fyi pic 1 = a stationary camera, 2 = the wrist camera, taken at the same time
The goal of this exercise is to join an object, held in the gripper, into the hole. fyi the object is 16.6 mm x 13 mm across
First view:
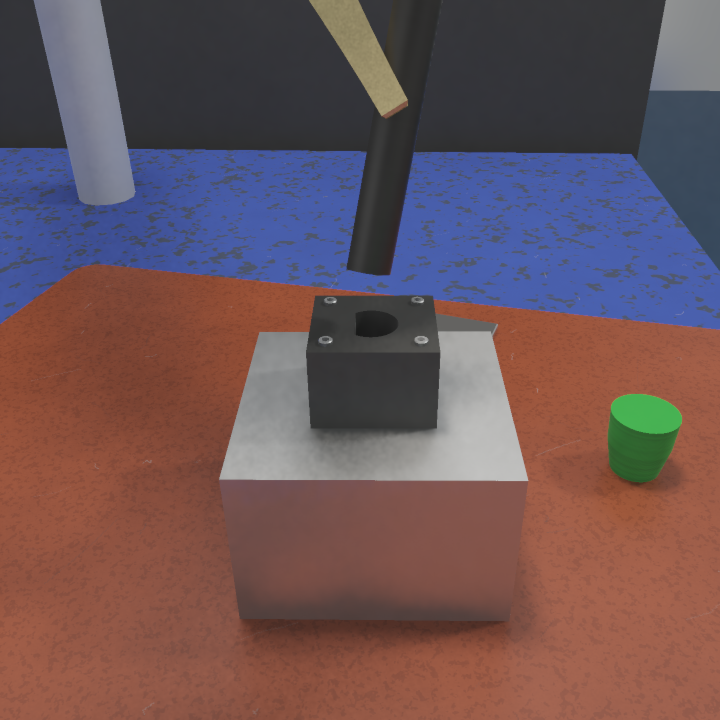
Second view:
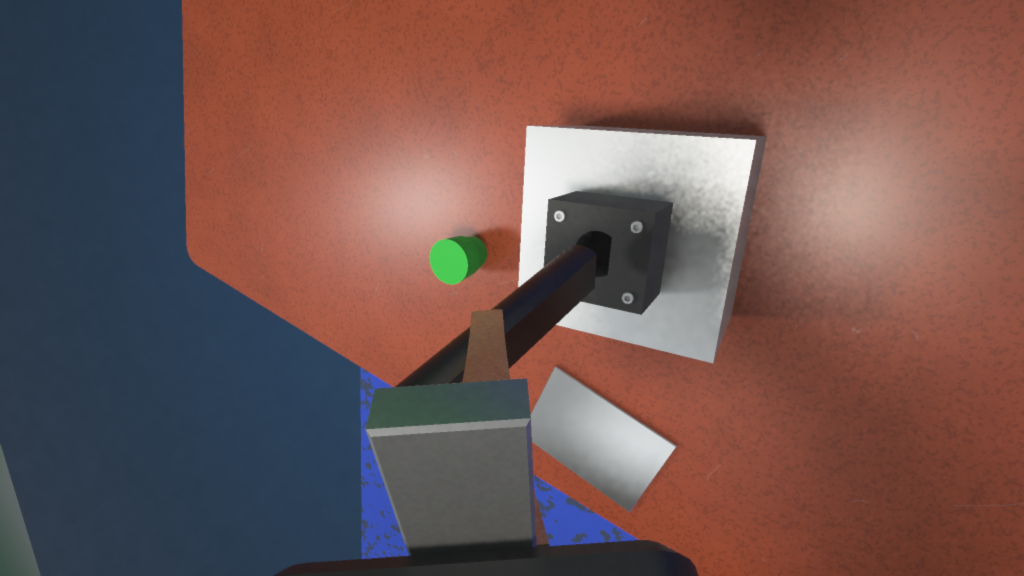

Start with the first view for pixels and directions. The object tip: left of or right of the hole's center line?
Left
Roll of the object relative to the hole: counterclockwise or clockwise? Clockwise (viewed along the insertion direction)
Clockwise
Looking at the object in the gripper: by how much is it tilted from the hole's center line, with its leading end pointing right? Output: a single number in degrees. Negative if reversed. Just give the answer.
-11
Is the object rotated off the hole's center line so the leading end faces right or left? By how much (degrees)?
Left, 11°
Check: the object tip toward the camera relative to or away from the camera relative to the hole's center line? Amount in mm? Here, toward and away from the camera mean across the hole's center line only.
0.0 mm
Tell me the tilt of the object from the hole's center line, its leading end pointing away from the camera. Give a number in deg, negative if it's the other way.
-17
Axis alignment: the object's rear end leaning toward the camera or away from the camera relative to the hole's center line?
Away
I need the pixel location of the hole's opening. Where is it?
(371,323)
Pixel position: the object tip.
(363,269)
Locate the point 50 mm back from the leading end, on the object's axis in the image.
(394,98)
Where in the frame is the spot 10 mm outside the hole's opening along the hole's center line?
(370,295)
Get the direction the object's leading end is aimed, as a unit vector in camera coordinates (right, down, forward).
[-0.18, 0.95, 0.25]
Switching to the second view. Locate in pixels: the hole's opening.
(596,254)
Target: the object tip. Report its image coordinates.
(583,267)
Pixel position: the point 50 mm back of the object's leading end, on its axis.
(485,352)
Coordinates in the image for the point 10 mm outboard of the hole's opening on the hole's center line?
(586,260)
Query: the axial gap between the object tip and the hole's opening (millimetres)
18.7 mm
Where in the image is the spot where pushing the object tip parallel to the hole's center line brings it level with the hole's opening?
(601,255)
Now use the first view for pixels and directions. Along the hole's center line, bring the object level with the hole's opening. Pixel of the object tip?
(364,323)
